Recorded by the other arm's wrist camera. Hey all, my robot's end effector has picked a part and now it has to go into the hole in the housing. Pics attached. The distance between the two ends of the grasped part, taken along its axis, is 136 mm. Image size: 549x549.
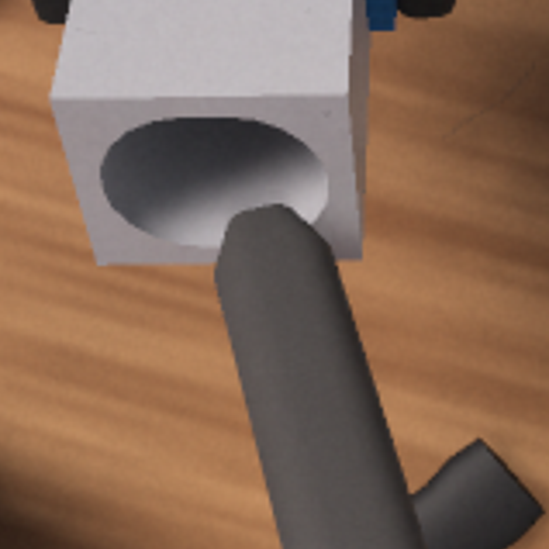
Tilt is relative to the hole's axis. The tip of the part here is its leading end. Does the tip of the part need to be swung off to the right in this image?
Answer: Yes.

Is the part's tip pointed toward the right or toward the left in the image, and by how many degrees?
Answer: Toward the left, 15.2°

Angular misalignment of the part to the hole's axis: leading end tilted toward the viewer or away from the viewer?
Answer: away

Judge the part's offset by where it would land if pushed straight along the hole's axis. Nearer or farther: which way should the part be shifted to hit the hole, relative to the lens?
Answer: Nearer

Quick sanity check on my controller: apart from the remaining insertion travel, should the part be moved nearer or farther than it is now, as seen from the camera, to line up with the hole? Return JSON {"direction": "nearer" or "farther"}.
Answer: {"direction": "nearer"}

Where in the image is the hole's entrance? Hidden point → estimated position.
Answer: [215, 184]

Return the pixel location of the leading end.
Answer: [262, 223]

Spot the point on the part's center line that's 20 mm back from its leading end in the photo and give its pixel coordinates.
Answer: [327, 453]

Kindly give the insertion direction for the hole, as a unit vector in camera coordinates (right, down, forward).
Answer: [-0.01, -0.76, 0.65]

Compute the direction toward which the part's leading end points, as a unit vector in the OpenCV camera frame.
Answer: [-0.28, -0.72, 0.63]

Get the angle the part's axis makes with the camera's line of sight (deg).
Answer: 47.4°

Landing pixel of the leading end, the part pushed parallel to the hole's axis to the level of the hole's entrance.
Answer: [263, 206]
